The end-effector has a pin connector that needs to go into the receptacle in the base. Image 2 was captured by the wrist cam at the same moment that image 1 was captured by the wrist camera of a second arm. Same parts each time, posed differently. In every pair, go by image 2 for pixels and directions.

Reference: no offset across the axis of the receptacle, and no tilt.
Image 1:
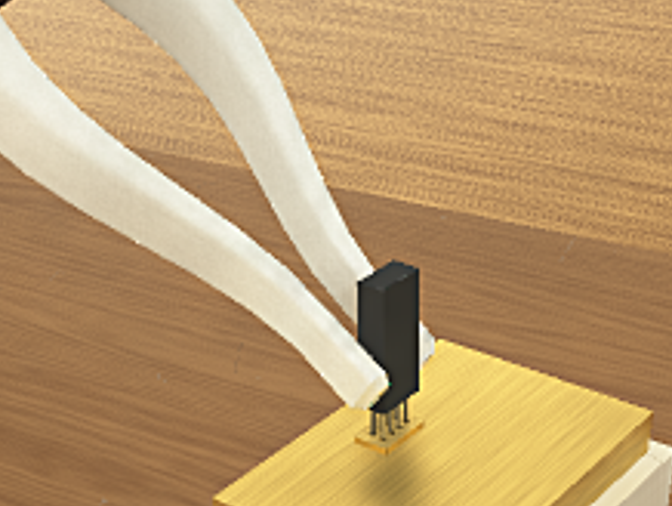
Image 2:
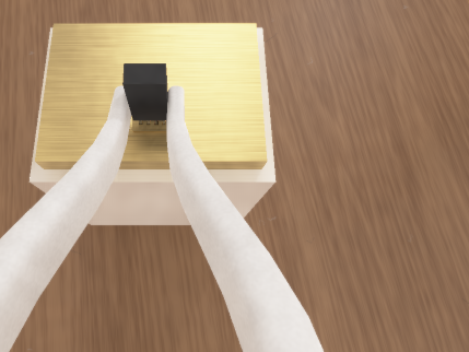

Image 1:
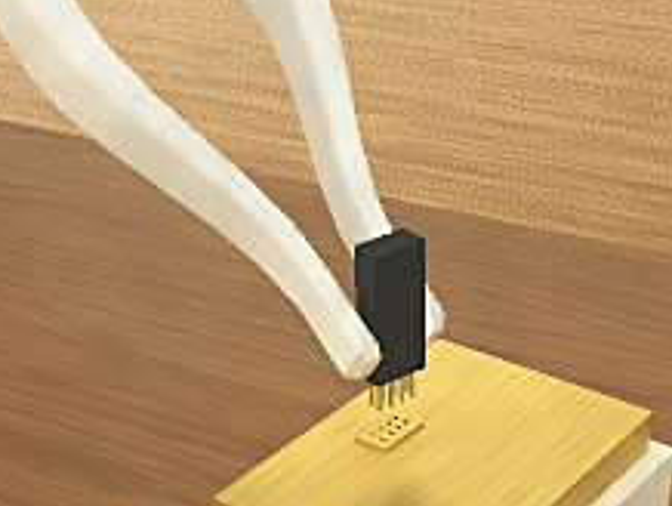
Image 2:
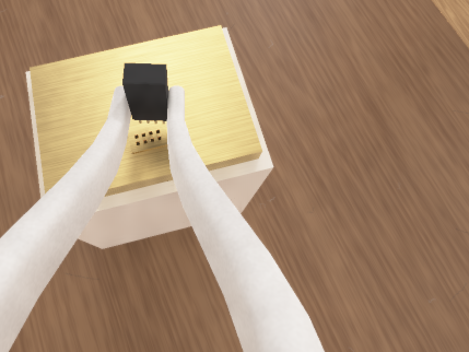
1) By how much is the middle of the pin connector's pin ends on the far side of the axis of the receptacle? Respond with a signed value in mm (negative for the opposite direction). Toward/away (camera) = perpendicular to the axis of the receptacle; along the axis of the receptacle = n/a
+3

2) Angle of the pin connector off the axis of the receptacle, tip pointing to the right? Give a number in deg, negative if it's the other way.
-1

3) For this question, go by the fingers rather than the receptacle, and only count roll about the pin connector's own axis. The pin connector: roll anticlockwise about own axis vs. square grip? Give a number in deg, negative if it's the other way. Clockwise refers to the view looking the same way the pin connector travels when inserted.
-2

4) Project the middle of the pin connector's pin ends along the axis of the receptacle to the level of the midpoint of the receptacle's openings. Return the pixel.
(154, 127)

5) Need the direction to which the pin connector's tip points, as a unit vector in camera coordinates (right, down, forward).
[0.00, 0.39, 0.92]

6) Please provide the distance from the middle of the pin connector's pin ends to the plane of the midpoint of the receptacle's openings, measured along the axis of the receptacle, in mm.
9 mm

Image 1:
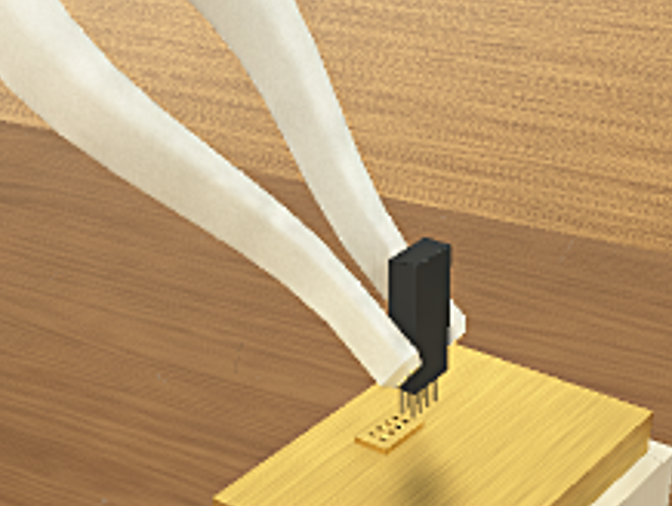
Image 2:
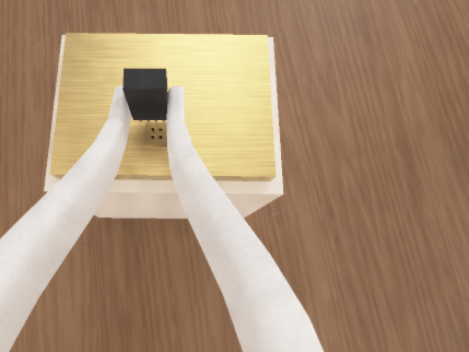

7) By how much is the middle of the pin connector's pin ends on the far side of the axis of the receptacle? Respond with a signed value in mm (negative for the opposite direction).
+5

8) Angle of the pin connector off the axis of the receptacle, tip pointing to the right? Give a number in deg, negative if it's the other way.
0

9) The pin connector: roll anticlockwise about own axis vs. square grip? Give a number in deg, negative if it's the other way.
0

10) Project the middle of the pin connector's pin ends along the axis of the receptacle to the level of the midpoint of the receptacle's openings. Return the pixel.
(153, 121)

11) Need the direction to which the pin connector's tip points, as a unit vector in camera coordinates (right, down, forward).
[0.00, 0.33, 0.94]

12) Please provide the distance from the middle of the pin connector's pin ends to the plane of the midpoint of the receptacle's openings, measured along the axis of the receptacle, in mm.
4 mm

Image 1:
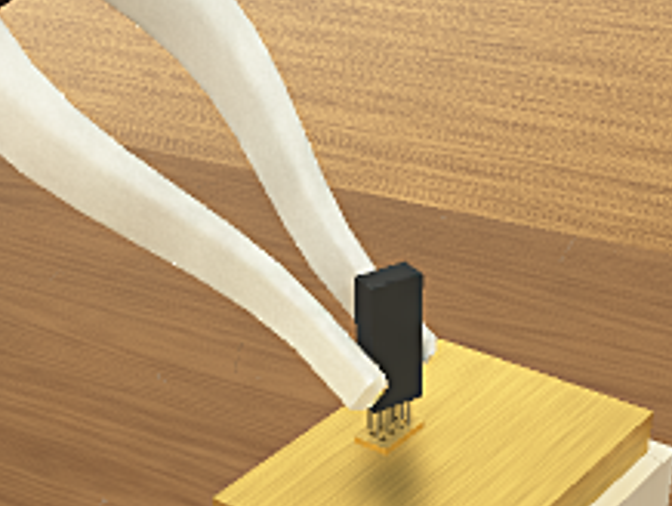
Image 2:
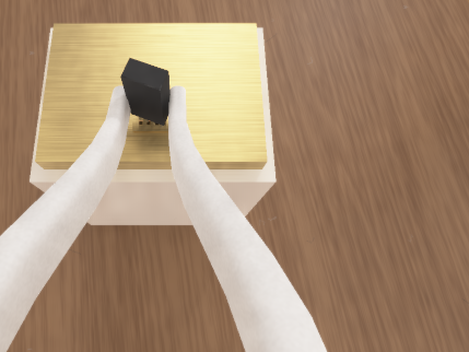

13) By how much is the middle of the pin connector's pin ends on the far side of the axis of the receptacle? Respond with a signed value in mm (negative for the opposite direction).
0

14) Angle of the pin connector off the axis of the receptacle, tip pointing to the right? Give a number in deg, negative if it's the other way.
0

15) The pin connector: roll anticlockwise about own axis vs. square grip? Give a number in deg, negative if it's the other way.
-21

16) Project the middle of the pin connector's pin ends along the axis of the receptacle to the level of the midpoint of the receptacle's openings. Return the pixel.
(152, 119)

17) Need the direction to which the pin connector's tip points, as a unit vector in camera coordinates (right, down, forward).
[0.00, 0.39, 0.92]

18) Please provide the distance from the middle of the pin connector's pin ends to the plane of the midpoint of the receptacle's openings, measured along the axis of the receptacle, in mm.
0 mm
